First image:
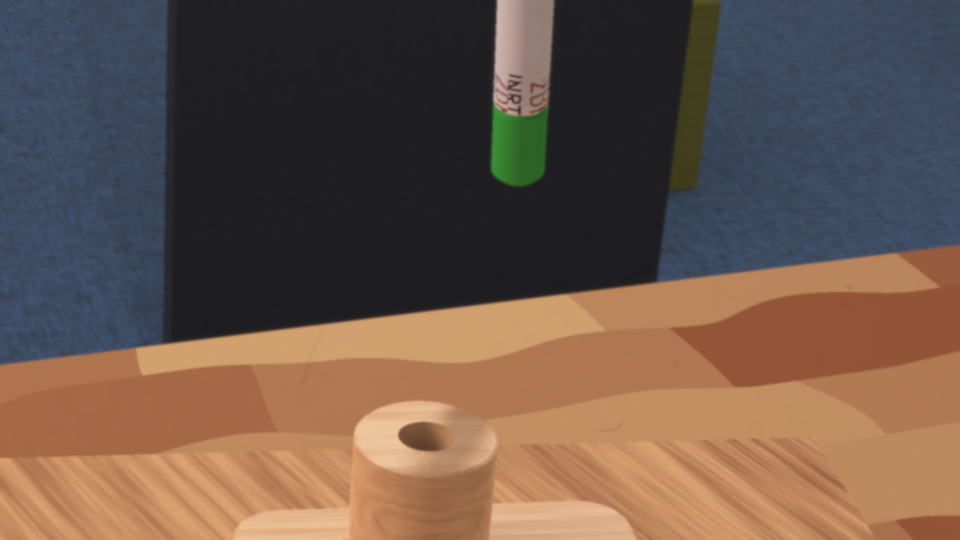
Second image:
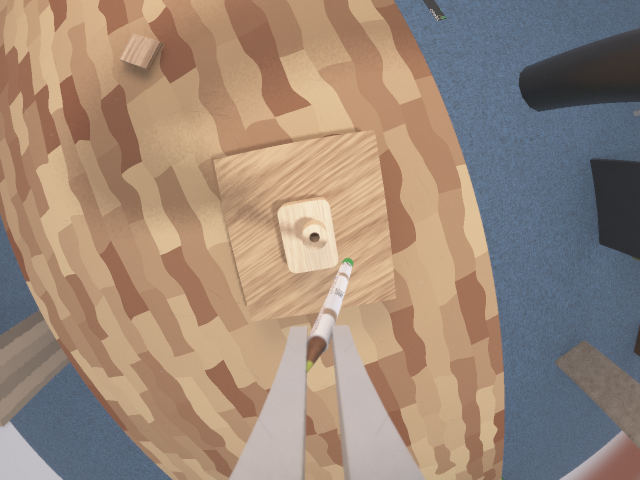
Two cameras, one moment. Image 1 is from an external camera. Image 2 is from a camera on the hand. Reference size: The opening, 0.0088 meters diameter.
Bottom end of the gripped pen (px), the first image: (517, 174)
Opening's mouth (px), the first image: (426, 436)
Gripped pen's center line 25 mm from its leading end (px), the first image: (523, 37)
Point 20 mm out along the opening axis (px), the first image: (435, 320)
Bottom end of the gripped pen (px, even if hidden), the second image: (347, 262)
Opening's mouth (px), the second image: (314, 237)
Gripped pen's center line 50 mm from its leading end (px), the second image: (339, 284)
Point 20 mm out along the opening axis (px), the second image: (314, 243)
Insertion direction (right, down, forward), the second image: [0.00, -0.23, 0.97]
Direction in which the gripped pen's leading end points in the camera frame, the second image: [0.21, -0.18, 0.96]
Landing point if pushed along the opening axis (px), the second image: (343, 250)
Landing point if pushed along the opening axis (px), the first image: (499, 363)
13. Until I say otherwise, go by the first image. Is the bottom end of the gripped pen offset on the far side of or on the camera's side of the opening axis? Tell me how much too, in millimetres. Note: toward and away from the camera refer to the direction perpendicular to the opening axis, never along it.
Far side, 25 mm
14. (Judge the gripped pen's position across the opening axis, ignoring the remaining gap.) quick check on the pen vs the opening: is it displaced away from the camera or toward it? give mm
away from the camera, 25 mm
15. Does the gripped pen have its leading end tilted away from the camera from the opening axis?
Yes
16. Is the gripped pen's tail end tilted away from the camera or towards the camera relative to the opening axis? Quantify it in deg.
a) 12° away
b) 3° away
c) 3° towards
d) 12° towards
d
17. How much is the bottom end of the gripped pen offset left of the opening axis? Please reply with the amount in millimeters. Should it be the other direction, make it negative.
-10
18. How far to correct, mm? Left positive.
10 mm
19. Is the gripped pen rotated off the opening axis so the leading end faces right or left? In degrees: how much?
Right, 2°
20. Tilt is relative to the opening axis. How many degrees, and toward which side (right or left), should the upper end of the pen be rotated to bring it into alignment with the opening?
2° to the right
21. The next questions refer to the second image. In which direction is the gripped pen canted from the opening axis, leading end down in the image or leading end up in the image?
Down
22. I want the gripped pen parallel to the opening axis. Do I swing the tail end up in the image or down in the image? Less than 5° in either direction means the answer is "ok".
ok
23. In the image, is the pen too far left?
No
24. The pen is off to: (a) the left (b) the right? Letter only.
b
